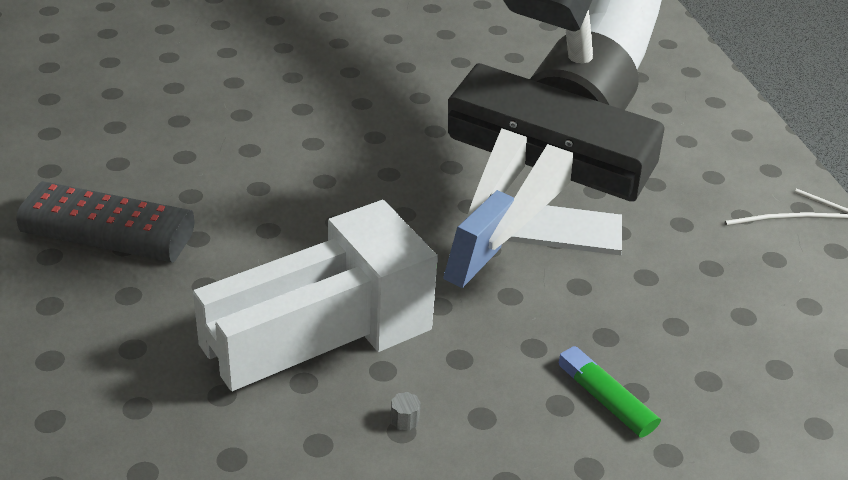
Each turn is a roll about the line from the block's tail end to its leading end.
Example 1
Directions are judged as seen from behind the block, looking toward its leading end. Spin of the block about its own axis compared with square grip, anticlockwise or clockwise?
anticlockwise

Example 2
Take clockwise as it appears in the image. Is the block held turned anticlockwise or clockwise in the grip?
clockwise

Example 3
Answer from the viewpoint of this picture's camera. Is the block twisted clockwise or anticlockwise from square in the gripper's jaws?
clockwise

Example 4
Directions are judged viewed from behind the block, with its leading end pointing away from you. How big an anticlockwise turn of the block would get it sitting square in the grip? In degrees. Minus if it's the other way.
-5

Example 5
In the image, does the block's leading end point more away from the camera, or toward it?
toward
